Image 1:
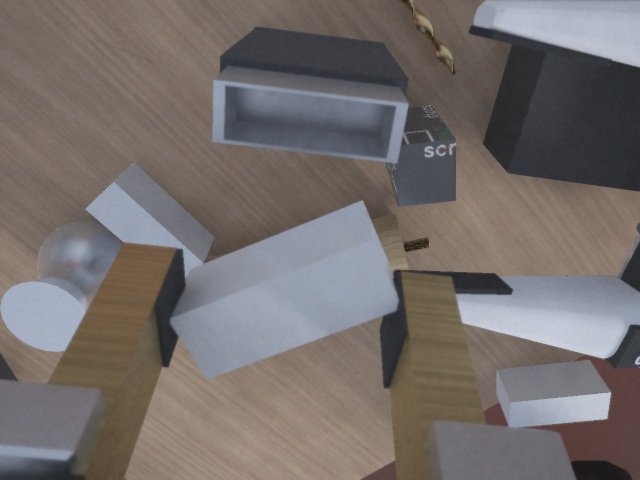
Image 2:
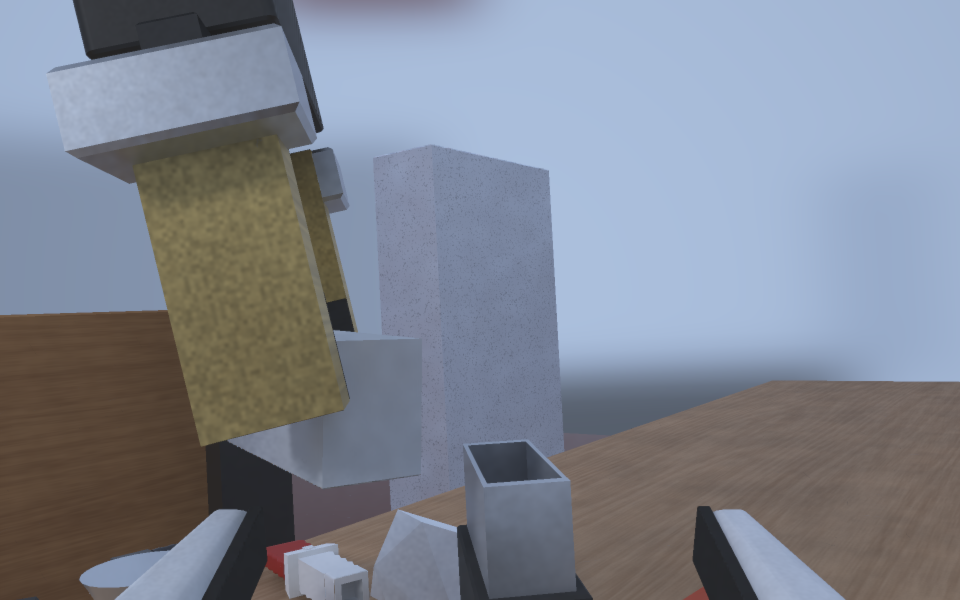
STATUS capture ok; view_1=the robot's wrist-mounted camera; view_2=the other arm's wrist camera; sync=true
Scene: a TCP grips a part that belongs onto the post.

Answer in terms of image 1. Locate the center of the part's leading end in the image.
(289, 263)
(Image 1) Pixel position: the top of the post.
(308, 123)
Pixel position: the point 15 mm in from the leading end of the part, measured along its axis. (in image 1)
(287, 290)
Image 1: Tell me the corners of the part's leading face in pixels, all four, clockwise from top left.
(190, 268), (362, 199), (387, 259), (223, 321)
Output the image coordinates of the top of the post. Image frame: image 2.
(508, 459)
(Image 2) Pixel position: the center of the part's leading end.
(314, 457)
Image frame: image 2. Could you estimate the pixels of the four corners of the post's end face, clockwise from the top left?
(462, 443), (527, 439), (570, 480), (483, 487)
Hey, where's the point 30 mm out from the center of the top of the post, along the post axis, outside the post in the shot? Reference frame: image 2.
(501, 318)
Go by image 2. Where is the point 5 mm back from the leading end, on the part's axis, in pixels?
(314, 433)
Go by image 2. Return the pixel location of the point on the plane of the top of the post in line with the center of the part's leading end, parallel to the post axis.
(315, 472)
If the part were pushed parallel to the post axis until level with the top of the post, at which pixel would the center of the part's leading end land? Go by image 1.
(290, 258)
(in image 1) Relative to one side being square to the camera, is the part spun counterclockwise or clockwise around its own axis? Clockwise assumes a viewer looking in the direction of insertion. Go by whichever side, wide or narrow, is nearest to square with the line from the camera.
Counterclockwise
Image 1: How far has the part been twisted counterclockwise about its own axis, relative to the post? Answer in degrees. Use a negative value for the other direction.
29.6
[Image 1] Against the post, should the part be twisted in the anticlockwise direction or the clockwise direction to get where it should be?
clockwise
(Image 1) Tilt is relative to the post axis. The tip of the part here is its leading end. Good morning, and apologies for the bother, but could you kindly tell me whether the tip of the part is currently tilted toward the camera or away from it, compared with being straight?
Away
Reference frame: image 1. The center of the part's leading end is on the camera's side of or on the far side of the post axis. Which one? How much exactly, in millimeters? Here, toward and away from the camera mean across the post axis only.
40.5 mm to the far side
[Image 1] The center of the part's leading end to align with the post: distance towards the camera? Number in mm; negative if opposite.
40.5
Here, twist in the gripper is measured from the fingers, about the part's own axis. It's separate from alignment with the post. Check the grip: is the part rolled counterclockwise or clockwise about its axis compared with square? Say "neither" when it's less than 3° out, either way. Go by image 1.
Counterclockwise
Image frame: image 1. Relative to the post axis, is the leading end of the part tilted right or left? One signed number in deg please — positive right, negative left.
-1.5
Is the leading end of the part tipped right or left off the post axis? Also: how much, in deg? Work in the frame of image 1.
1.5° left
